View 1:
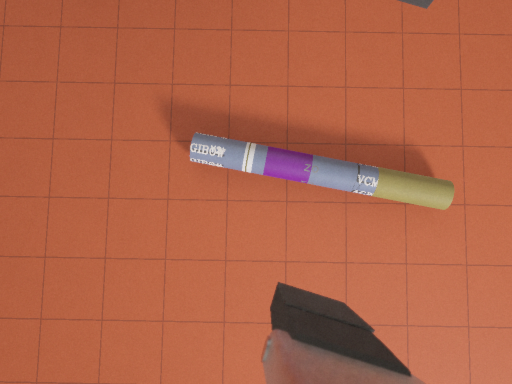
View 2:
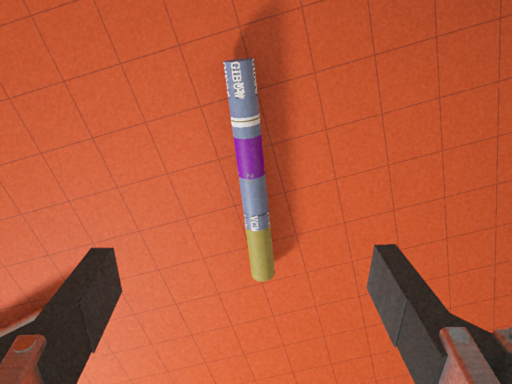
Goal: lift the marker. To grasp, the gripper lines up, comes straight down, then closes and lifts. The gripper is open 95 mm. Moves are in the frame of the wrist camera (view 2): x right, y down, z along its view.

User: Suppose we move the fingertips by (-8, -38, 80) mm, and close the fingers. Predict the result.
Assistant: It's held firmly, and lifts cleanly.

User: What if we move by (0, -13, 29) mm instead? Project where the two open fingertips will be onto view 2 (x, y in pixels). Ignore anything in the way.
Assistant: (143, 228) and (349, 226)

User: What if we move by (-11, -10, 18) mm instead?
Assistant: (109, 238) and (331, 235)

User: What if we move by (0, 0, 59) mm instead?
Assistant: (161, 245) and (334, 243)

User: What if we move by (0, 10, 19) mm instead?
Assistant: (136, 283) and (355, 280)
